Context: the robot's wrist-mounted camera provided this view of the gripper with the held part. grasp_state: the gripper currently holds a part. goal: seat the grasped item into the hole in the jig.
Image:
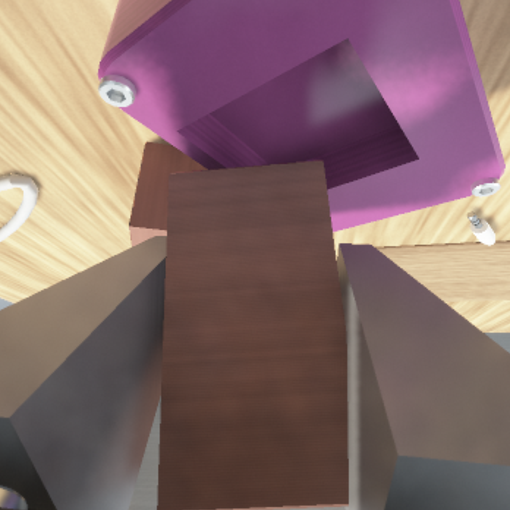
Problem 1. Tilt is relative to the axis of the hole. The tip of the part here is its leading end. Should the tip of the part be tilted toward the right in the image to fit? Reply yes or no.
yes

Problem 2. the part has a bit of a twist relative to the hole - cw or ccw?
cw

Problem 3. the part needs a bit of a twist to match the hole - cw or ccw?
ccw

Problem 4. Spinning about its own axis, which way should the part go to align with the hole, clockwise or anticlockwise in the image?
It should go anticlockwise.

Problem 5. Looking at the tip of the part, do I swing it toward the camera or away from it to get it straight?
Away

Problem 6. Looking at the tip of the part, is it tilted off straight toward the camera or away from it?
Toward

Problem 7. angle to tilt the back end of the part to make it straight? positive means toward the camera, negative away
+6.4°

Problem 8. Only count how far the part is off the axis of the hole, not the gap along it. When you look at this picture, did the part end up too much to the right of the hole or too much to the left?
left

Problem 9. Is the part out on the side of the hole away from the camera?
Yes
